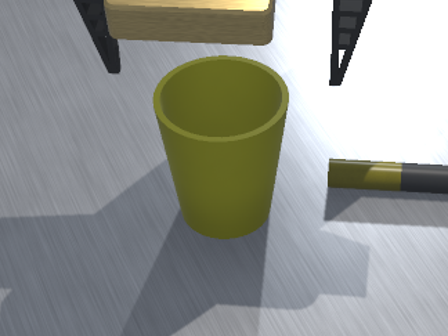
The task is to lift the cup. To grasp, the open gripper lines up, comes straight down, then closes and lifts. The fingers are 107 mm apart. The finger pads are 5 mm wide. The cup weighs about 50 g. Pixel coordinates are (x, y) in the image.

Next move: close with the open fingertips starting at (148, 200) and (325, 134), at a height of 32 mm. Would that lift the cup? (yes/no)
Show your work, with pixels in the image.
Way in: clear.
The fingers overlap it by 47 mm from their tips.
Width at the pads: 67 mm
Once gripped, the pads press on it head-on.
Weight: about 50 g
Center of mass: (223, 157), 6 mm horizontally from the middle of where it's gripped
The pads can hold that.
Answer: yes
